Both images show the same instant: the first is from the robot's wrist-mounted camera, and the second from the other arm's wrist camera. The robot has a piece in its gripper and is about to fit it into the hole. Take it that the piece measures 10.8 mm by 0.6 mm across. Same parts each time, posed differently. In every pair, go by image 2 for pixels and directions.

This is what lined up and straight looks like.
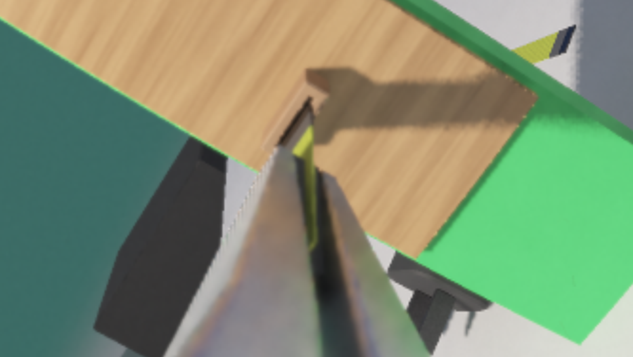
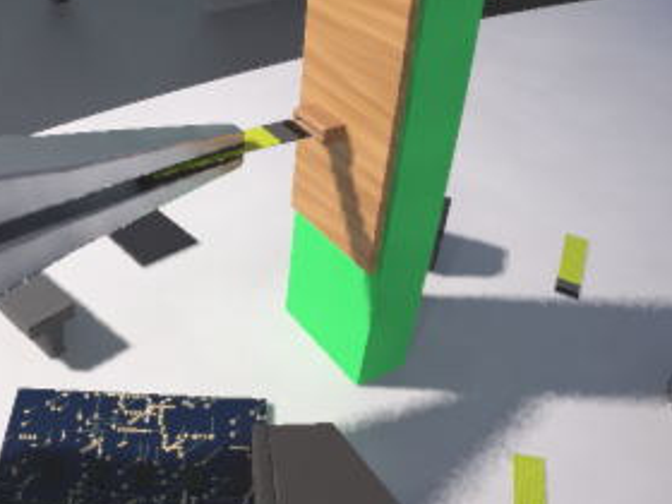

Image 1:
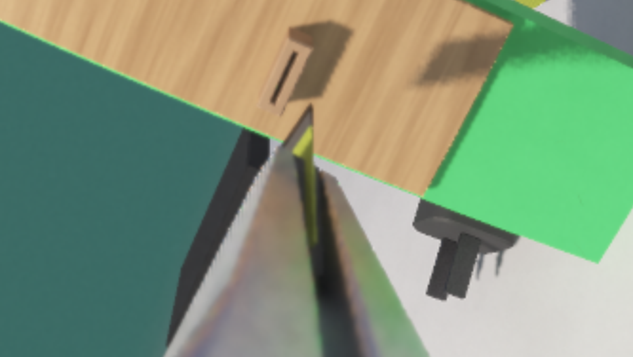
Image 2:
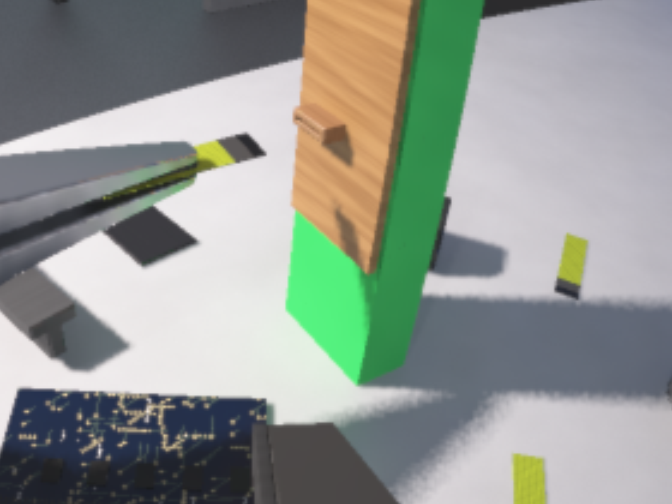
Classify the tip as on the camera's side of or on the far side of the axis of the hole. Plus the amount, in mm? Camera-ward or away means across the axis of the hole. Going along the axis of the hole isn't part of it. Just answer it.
4.3 mm to the far side
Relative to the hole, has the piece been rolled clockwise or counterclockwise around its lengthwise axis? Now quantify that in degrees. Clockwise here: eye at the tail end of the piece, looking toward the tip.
8° clockwise
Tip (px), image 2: (256, 143)

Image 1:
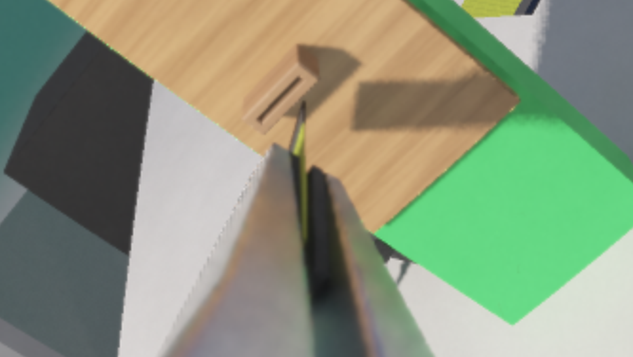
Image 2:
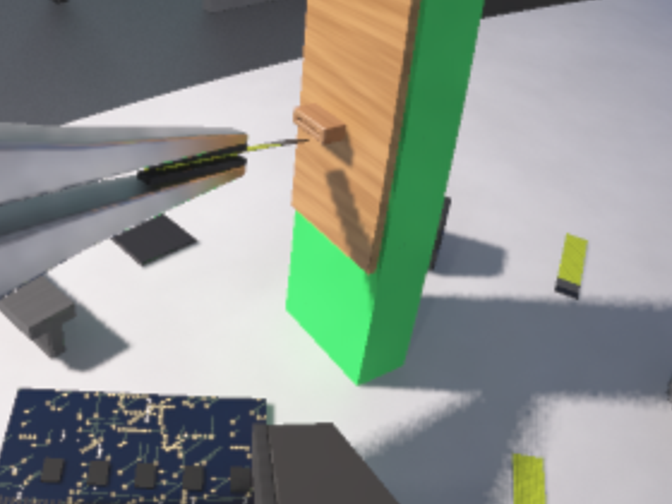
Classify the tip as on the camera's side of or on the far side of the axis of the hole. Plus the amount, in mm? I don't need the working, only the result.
3.9 mm to the far side
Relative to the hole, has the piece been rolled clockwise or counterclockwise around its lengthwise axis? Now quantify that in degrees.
26° counterclockwise
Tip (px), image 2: (296, 140)

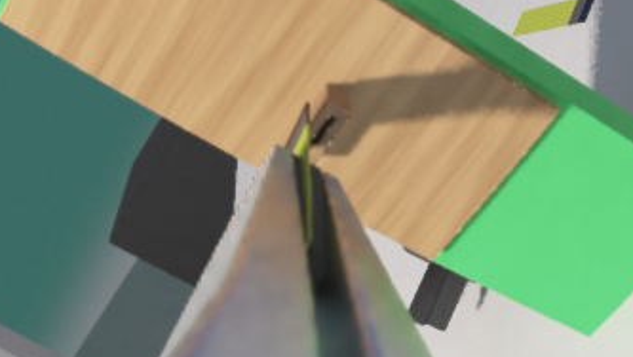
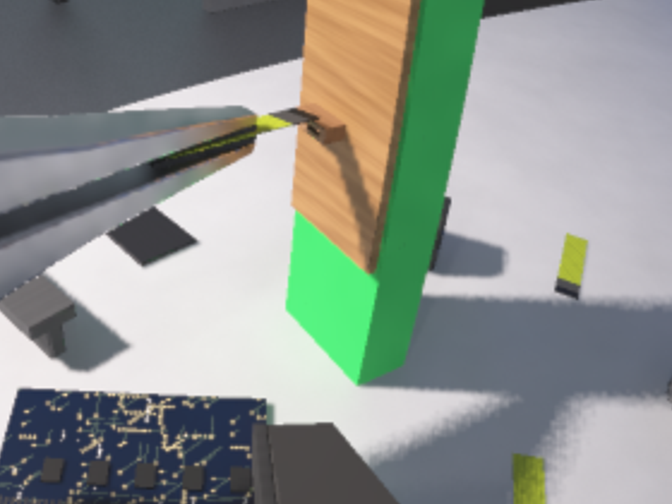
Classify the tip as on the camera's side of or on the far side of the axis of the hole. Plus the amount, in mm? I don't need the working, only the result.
3.1 mm to the camera's side
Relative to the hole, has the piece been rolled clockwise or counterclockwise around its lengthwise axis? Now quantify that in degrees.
9° counterclockwise
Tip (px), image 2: (307, 113)

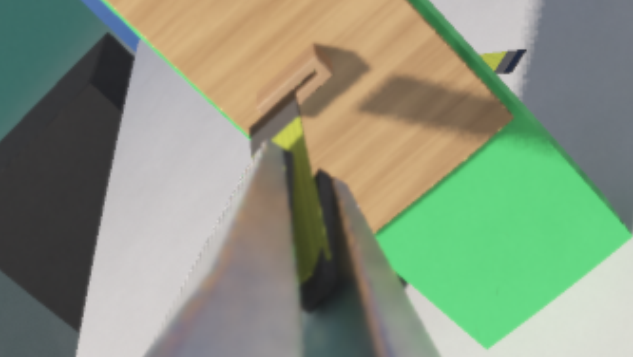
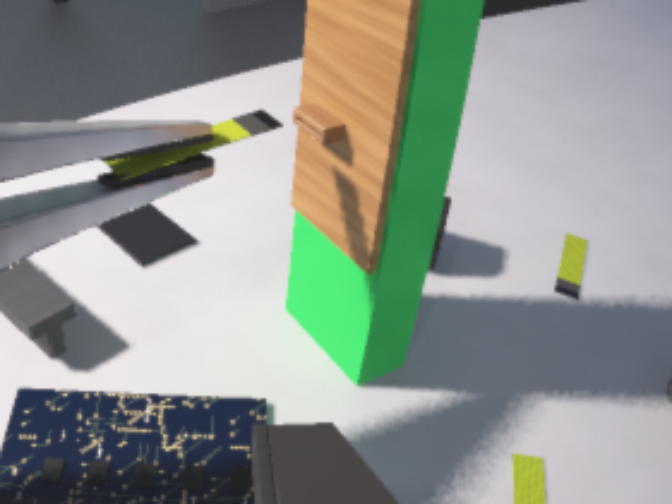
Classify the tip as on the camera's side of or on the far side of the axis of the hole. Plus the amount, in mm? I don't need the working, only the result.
0.2 mm to the camera's side
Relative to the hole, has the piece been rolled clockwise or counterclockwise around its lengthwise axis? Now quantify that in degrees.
0°
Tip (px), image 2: (272, 117)
